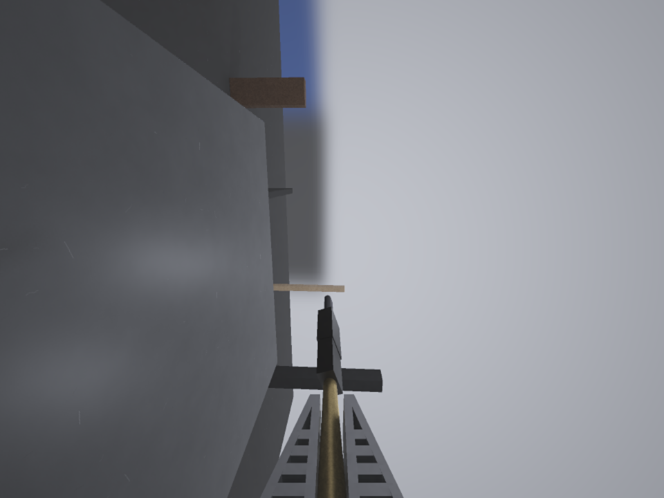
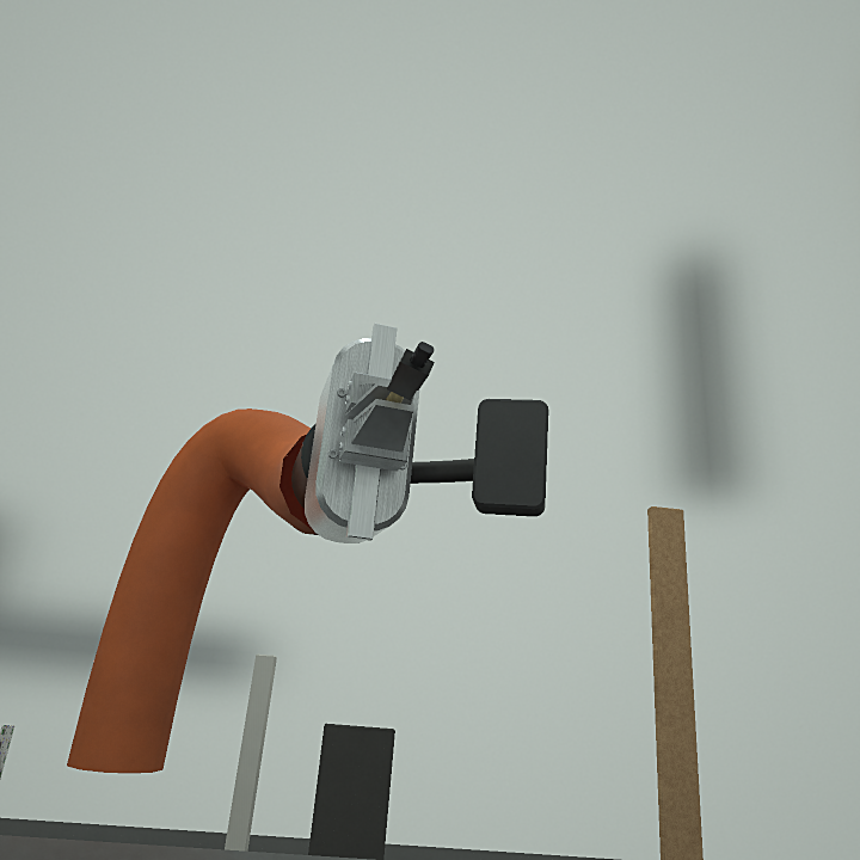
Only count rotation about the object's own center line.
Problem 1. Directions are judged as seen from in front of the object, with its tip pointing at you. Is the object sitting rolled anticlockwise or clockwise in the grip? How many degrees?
17° clockwise
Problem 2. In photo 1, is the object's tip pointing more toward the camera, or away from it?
away
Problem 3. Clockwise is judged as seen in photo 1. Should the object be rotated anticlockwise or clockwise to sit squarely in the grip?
clockwise
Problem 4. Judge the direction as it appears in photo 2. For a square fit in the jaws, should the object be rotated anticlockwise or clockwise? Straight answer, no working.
anticlockwise
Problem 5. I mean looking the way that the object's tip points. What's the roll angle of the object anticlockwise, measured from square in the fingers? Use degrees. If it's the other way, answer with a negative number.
17
